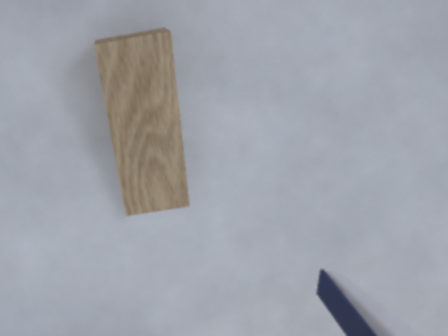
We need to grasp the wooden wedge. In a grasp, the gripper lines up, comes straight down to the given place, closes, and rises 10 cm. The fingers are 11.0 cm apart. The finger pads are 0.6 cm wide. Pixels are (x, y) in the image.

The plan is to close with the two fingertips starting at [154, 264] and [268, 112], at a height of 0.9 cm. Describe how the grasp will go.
The fingers miss it, and close on air.
